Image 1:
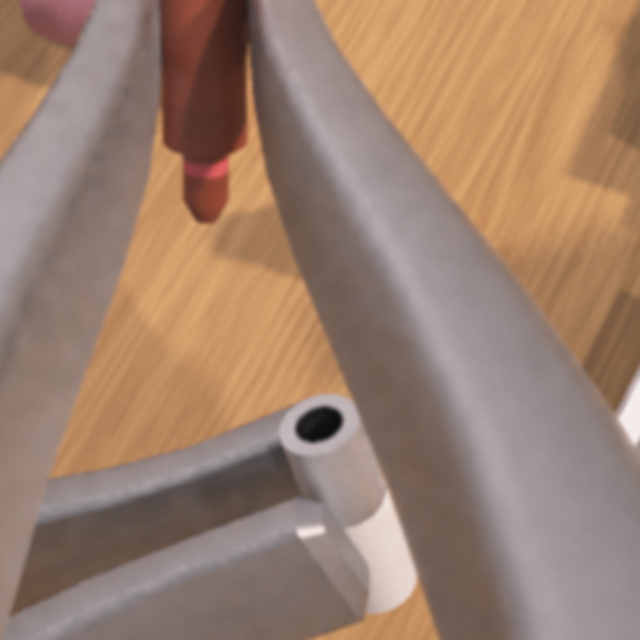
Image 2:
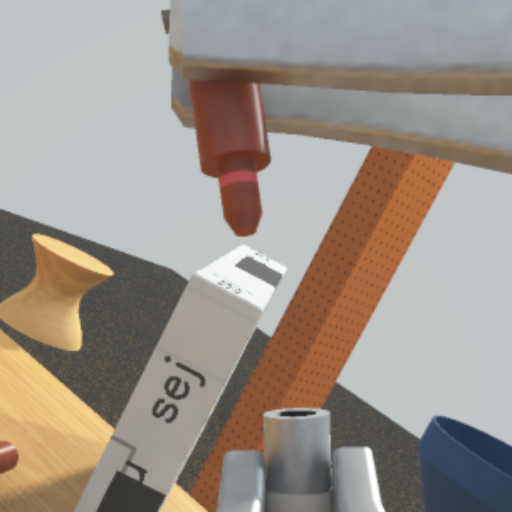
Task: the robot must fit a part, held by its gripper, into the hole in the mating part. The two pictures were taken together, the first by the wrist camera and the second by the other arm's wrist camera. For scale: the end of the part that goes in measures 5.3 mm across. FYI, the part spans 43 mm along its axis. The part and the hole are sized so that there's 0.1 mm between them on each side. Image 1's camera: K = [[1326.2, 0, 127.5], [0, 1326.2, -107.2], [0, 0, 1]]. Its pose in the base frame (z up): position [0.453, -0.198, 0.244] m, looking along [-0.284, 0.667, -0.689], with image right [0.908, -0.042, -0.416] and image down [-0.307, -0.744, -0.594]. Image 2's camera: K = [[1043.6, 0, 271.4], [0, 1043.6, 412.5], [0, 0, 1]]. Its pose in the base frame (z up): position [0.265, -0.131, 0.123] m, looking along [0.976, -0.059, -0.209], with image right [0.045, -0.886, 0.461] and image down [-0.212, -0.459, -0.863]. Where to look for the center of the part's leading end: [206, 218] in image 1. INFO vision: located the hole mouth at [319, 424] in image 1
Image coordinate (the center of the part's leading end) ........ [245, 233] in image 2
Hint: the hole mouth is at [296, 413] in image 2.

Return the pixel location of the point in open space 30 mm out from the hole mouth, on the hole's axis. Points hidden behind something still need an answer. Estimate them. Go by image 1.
[237, 206]
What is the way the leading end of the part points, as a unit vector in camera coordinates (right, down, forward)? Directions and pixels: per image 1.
[0.03, 0.97, 0.24]
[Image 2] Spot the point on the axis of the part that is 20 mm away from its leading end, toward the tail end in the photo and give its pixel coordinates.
[225, 94]
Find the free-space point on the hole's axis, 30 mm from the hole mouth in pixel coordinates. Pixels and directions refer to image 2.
[290, 200]
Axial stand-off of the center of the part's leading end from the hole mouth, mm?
26 mm
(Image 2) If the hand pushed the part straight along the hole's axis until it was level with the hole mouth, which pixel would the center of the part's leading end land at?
[252, 421]
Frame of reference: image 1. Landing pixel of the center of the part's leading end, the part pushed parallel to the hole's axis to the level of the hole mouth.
[274, 395]
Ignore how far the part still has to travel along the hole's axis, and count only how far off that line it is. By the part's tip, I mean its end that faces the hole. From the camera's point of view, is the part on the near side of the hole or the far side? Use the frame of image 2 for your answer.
The near side.
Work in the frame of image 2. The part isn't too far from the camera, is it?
No, it isn't.
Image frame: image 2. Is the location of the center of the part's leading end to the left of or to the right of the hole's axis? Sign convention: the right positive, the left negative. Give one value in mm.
-6
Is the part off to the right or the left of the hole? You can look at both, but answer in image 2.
It's off to the left.
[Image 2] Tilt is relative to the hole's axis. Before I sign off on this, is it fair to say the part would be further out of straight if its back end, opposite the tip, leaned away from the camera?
Yes
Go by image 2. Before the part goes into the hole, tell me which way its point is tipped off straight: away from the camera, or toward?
Toward
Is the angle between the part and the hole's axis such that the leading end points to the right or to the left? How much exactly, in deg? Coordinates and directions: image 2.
right, 6°
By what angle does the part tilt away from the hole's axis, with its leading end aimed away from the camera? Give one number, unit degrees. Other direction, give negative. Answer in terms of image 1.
-2
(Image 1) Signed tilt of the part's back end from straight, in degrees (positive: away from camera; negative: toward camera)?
+2°
